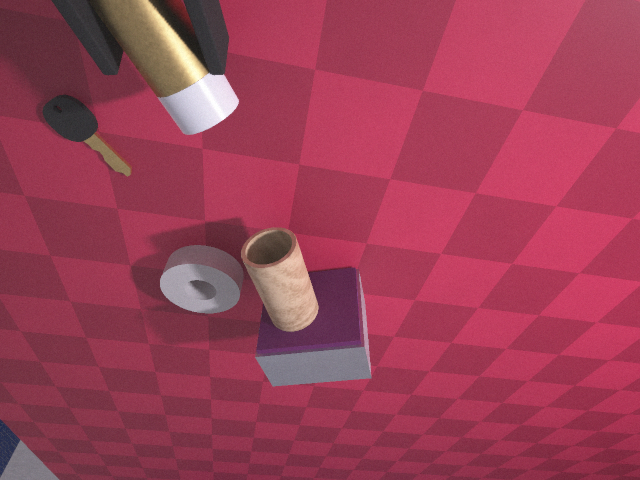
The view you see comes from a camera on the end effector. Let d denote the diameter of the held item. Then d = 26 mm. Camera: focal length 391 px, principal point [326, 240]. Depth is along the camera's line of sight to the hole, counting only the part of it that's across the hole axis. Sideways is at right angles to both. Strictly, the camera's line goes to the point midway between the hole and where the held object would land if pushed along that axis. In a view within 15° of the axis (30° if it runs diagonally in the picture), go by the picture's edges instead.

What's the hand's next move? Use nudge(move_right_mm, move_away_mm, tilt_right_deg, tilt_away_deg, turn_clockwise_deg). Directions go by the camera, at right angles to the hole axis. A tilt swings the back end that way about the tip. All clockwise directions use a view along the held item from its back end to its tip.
nudge(1.9, 5.6, 11, -5, 0)
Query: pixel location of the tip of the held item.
[211, 116]
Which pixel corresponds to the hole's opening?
[268, 246]
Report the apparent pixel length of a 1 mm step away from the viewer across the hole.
1.2
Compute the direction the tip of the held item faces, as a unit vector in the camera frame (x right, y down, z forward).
[0.38, 0.68, 0.63]
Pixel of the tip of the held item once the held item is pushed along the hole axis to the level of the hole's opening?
[268, 254]
